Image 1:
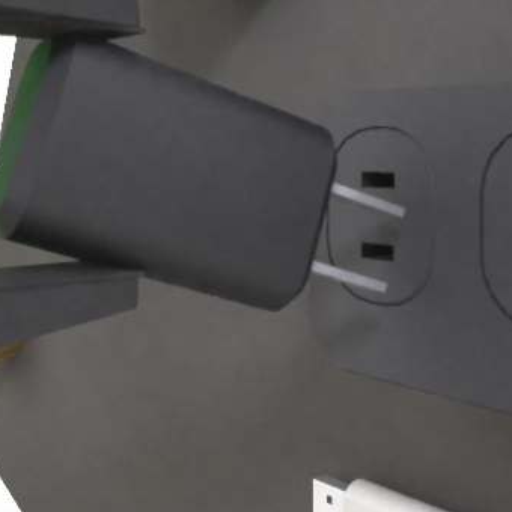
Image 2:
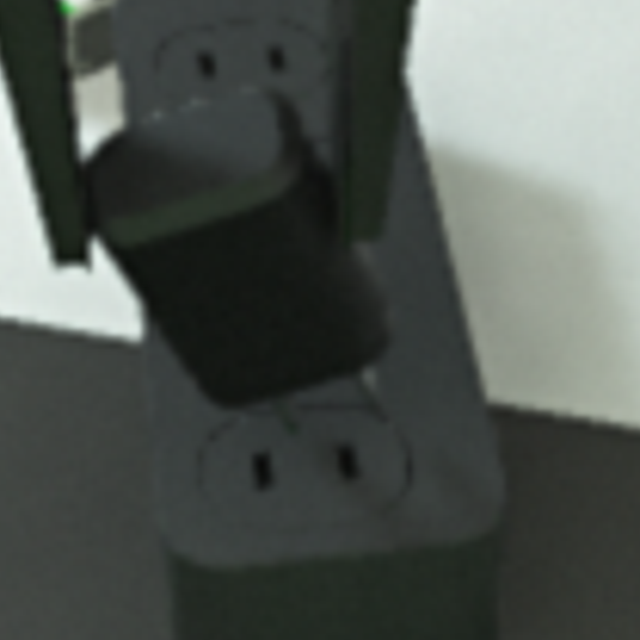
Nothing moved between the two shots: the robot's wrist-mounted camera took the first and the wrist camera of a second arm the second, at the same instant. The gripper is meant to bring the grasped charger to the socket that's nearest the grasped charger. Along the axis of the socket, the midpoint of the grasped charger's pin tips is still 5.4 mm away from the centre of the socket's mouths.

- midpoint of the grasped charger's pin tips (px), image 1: (385, 249)
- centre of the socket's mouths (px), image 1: (377, 215)
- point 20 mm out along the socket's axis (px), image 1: (294, 221)
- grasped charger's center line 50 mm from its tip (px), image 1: (110, 158)
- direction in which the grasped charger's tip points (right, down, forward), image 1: [0.85, 0.30, 0.44]
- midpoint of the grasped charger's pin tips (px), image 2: (332, 405)
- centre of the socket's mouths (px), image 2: (305, 466)
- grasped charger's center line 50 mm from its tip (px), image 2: (220, 215)
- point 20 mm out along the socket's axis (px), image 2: (301, 366)
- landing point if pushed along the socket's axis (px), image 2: (333, 431)
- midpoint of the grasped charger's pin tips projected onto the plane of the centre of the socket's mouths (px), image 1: (406, 247)
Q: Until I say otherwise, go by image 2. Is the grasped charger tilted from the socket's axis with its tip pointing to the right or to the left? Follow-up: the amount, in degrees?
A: right, 16.4°
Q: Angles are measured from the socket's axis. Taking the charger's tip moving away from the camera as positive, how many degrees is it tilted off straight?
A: 14.8°
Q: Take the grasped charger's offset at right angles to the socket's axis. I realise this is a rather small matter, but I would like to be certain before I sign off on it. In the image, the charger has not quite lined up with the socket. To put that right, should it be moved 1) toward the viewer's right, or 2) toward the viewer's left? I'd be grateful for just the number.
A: 2
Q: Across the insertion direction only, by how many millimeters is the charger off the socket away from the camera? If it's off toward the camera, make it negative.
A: +7.1 mm
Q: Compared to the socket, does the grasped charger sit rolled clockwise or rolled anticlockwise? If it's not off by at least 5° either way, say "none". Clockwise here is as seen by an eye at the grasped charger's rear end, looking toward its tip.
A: none
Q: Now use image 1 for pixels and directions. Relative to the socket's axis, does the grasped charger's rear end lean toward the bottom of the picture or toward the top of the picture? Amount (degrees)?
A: up, 19.3°
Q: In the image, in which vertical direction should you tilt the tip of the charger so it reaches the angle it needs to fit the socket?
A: Up
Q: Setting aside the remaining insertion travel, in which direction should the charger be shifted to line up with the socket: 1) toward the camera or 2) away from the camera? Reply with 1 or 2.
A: 2
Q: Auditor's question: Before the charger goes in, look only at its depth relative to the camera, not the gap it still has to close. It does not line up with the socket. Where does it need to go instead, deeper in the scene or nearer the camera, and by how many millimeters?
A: Deeper in the scene, 5.9 mm
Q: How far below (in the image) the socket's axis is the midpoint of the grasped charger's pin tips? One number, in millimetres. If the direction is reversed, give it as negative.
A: 5.9
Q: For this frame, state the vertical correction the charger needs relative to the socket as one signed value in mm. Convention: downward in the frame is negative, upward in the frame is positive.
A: +5.9 mm
